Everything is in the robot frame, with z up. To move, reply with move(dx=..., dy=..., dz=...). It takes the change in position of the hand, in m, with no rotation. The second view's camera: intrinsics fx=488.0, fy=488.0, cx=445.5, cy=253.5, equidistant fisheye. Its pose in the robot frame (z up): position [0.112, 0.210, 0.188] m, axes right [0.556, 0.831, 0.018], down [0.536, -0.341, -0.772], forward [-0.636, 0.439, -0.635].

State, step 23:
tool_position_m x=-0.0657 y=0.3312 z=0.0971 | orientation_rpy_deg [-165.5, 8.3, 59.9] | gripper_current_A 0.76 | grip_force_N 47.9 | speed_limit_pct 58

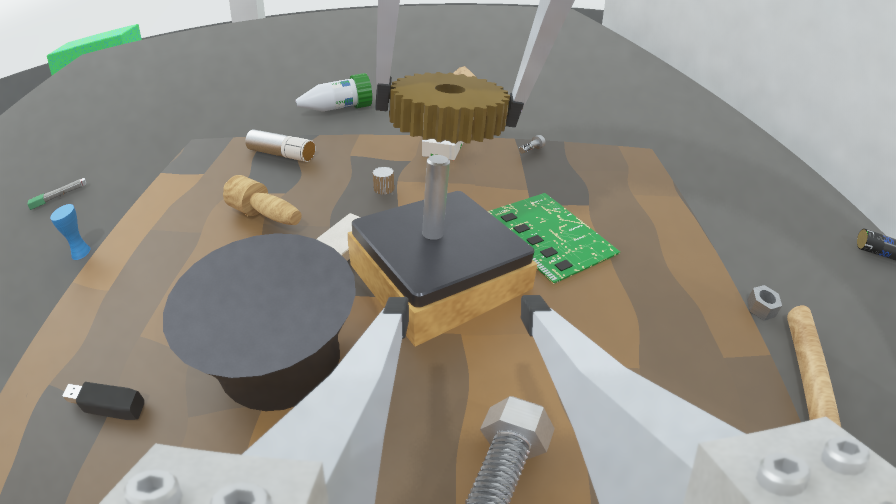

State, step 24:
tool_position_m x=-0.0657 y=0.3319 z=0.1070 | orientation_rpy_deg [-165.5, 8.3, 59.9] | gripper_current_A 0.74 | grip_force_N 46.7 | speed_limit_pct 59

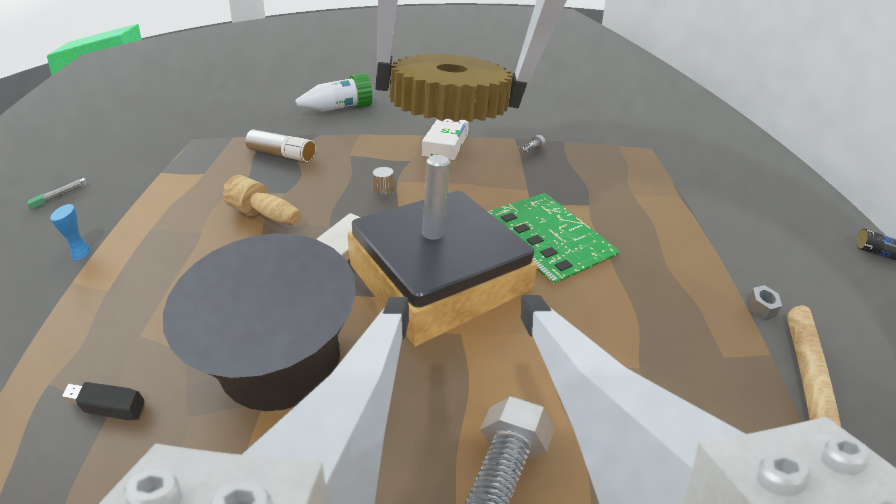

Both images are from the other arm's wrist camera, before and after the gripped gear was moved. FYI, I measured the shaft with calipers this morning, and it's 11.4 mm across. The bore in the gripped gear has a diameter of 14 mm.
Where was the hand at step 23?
x=-0.0657 y=0.3312 z=0.0971

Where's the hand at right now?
x=-0.0657 y=0.3319 z=0.1070

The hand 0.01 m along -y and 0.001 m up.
move(dx=0.0000, dy=-0.0100, dz=0.0010)
